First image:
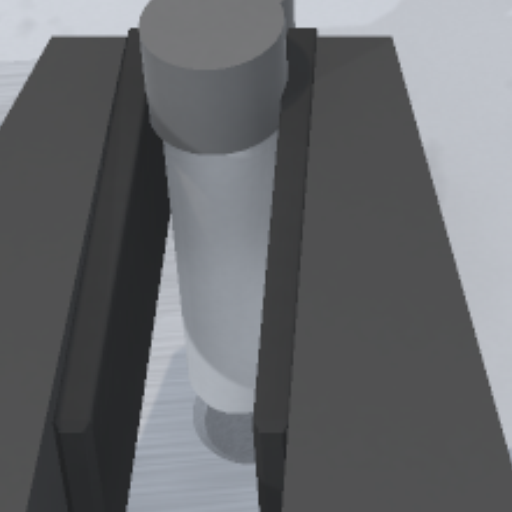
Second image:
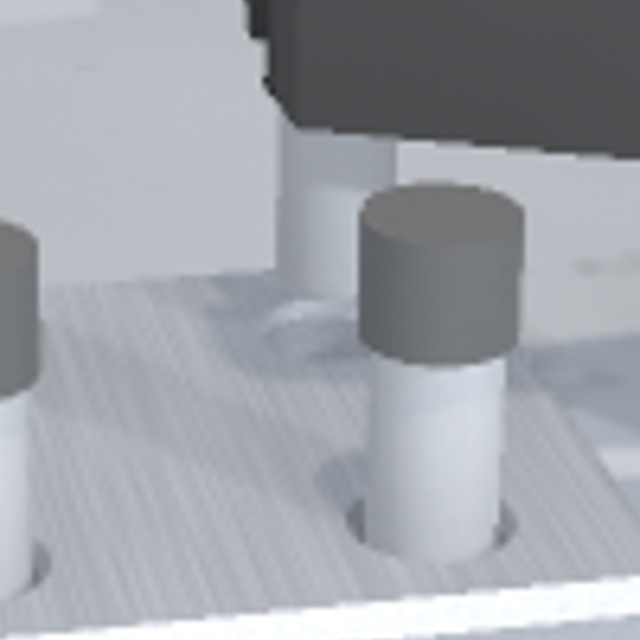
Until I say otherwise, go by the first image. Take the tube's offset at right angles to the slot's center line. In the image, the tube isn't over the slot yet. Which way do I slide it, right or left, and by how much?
Right, 1.3 mm

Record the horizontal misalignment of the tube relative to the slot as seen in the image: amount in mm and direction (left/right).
1.3 mm left
